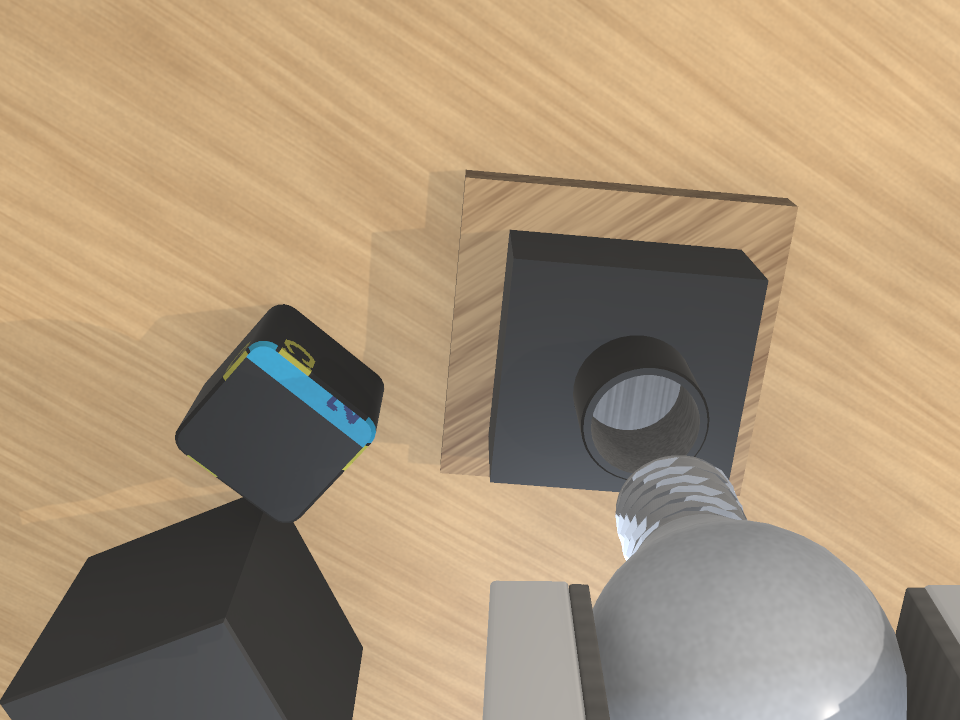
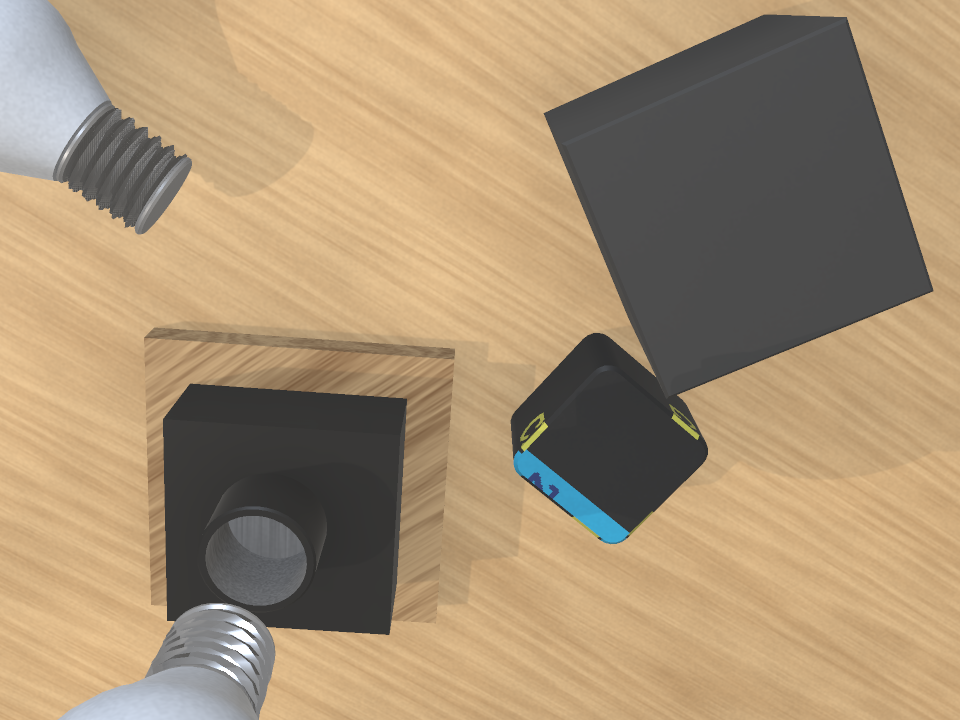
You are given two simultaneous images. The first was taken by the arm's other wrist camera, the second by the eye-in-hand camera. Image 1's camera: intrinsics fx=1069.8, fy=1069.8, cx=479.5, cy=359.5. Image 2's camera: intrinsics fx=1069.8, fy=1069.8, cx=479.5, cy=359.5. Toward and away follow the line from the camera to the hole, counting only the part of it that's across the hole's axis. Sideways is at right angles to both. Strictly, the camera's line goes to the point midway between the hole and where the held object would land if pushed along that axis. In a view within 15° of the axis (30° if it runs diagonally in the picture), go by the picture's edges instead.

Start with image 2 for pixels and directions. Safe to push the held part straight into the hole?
Yes. It's lined up and straight, so push it straight in.
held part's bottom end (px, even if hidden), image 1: (674,506)
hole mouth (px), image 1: (645,425)
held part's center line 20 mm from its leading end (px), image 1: (703,587)
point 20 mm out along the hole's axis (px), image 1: (666,483)
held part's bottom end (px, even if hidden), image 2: (221,648)
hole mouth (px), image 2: (256,561)
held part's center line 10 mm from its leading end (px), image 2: (205,688)
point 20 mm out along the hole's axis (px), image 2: (230,624)
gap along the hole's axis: 26.6 mm
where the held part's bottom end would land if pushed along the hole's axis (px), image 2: (256,561)
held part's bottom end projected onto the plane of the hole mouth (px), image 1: (644,425)
